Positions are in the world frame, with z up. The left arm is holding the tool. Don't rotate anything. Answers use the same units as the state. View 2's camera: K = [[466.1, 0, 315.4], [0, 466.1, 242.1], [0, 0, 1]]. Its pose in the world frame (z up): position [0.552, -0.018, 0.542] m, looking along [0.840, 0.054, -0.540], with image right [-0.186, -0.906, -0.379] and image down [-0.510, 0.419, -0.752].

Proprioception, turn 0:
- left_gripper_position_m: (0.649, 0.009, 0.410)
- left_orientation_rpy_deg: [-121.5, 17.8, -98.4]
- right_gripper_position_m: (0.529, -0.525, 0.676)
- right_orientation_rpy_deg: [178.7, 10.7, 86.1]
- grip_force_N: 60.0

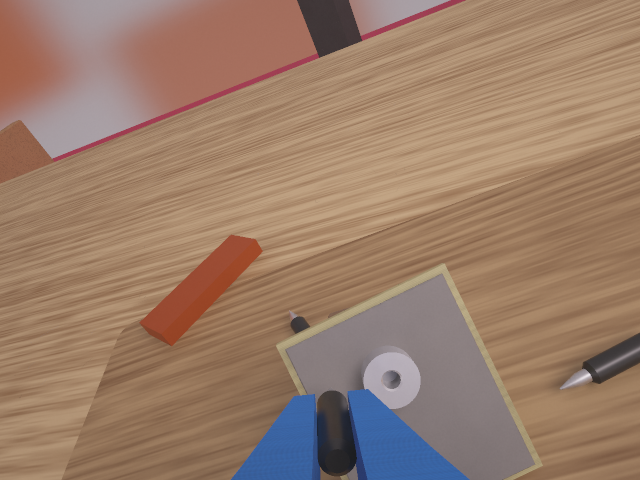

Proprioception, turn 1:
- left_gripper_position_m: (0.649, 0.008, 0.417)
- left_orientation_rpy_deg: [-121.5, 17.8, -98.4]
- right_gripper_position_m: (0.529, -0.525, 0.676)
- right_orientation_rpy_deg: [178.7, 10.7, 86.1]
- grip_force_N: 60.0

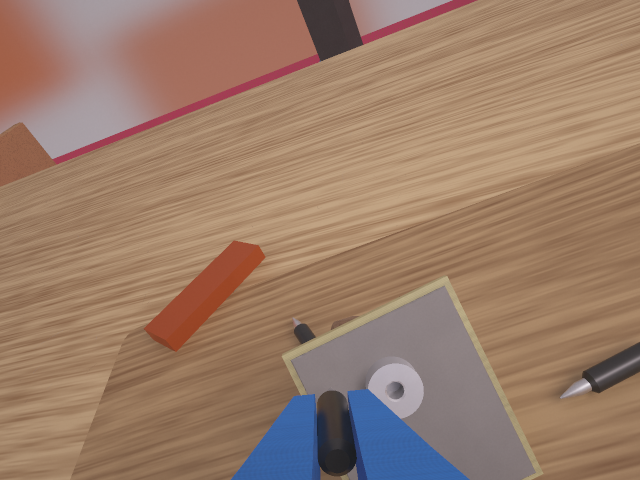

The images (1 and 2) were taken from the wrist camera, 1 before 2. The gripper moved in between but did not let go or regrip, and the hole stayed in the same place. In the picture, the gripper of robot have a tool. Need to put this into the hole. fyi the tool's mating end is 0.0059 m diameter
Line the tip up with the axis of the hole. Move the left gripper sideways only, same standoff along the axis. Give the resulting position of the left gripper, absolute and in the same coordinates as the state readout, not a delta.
(0.643, -0.014, 0.406)
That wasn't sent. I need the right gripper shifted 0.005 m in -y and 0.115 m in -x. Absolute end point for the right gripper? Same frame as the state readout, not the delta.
(0.414, -0.530, 0.676)
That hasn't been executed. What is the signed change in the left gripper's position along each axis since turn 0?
(0.000, -0.001, 0.007)
